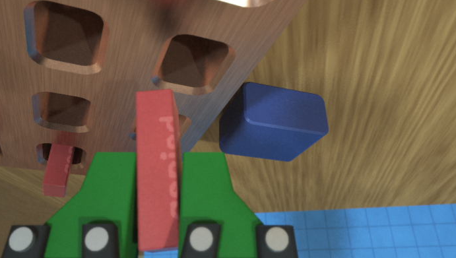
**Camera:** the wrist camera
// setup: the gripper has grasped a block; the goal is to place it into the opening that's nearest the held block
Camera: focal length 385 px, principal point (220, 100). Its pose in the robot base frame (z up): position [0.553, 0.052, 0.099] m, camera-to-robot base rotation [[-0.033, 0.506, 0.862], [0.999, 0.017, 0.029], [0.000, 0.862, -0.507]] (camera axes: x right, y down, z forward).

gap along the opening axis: 15 mm

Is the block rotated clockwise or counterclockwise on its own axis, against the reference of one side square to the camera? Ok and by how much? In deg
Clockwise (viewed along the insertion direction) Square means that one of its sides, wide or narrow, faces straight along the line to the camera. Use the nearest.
7° counterclockwise

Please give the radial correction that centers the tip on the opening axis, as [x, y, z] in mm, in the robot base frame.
[4.1, 8.2, 0.0]

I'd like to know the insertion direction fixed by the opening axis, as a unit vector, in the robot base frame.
[0.00, 0.00, -1.00]
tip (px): (158, 103)
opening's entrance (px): (191, 68)
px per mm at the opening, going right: 3.4

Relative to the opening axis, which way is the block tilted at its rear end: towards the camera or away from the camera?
away

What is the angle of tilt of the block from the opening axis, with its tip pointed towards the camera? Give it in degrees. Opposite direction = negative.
7

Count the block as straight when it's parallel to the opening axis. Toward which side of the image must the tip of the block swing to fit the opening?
Right

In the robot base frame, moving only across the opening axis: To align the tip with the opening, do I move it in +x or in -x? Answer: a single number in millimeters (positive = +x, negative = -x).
4

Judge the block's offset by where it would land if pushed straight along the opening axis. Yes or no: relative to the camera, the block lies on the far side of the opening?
No

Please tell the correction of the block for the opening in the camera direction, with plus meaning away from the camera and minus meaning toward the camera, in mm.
+3 mm

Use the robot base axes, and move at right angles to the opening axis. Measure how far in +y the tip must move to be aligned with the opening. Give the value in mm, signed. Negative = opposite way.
8
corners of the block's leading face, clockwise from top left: (134, 91), (172, 87), (178, 113), (147, 116)

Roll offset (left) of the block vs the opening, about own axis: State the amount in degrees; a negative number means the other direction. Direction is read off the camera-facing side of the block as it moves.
20

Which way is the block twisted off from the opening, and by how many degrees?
Counterclockwise, 20°
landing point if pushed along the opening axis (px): (162, 59)
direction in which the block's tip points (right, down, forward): [-0.10, -0.92, 0.39]

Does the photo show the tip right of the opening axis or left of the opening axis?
left

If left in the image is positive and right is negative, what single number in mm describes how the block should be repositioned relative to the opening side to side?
-9 mm
